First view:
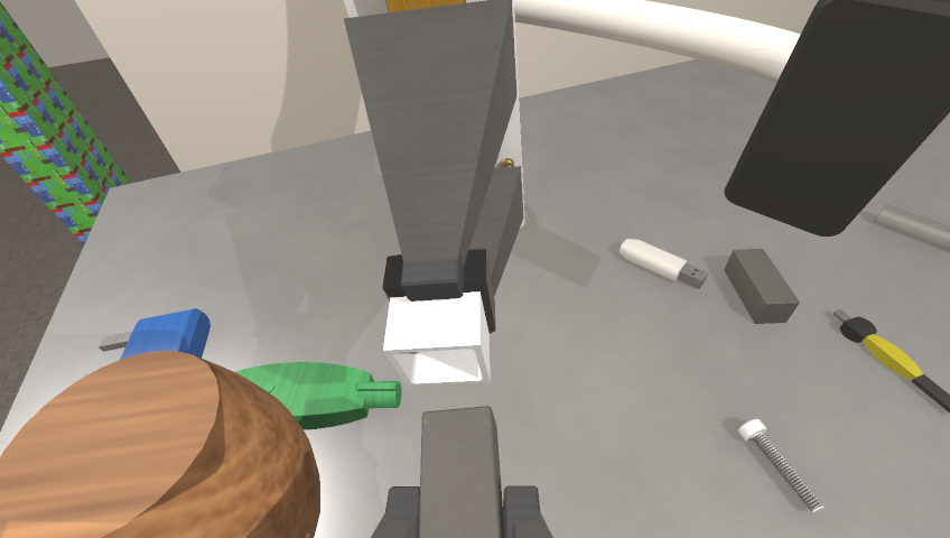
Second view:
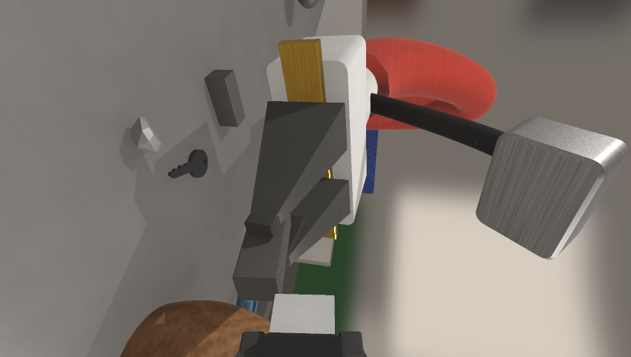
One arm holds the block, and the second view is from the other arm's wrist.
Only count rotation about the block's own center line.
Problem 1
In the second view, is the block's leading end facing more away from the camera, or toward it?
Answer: toward
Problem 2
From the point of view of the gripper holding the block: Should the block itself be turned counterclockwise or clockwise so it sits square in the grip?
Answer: clockwise
